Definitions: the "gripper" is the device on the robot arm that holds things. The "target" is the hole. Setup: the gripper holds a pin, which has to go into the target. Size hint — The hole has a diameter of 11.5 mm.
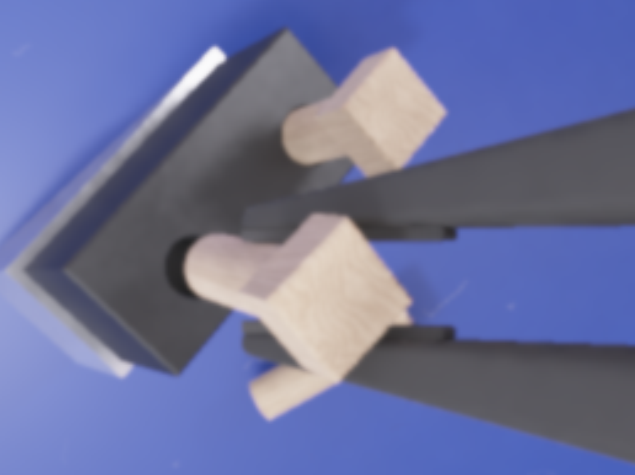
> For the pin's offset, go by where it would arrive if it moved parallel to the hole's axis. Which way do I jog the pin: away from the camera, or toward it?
away

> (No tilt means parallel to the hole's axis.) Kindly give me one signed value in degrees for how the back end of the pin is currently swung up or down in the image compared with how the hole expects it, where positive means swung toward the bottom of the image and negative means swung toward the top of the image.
+6°

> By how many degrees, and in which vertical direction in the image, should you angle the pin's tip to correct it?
6° down

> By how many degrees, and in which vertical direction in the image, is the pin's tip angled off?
6° up
